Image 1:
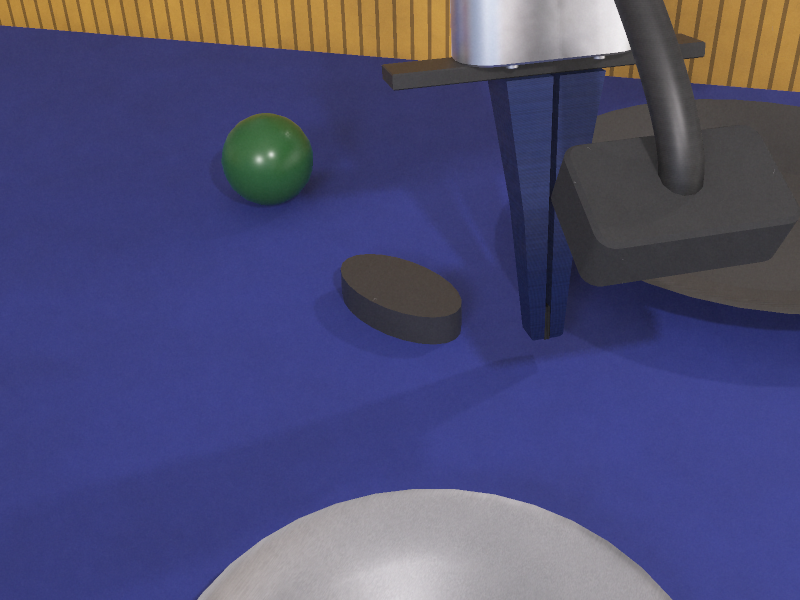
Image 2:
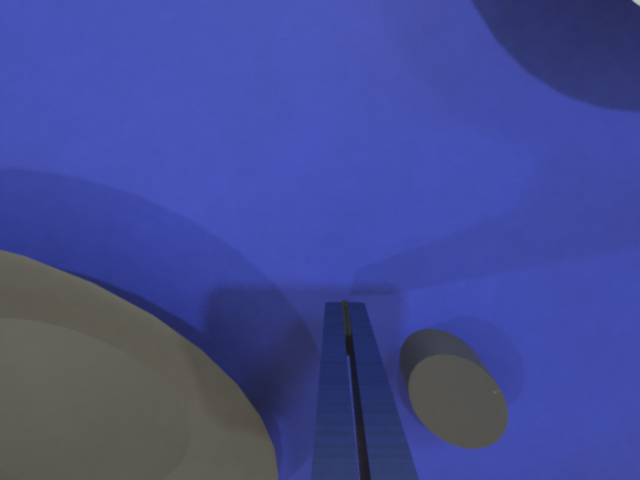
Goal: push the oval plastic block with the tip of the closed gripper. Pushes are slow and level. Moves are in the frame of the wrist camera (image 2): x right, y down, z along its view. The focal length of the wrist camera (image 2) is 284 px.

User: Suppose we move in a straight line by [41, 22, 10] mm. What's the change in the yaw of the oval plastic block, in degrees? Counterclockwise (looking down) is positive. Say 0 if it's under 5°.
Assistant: -12

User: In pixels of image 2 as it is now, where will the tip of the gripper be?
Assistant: [440, 356]

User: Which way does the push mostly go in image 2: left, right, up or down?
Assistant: right

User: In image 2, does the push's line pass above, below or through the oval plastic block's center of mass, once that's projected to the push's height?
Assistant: Above it
